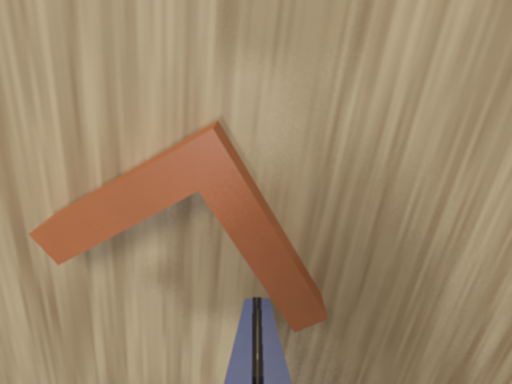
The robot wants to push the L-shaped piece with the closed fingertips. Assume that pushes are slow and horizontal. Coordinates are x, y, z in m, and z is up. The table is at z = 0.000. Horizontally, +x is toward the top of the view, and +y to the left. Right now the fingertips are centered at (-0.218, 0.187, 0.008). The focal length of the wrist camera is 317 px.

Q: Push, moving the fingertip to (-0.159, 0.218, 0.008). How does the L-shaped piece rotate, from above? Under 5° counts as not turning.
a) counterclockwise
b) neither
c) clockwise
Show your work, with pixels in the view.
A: The push goes from (256, 305) to (164, 169).
In the view, it goes mostly up.
The center of mass is at (203, 222).
The push's line passes through the center of mass.
Pushing up, through the center of mass, slides it with almost no turn.
Answer: b

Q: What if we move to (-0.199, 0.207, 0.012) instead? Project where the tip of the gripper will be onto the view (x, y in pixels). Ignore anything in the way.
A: (202, 275)

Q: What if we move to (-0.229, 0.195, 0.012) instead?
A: (236, 335)

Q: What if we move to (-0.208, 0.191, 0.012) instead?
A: (246, 293)
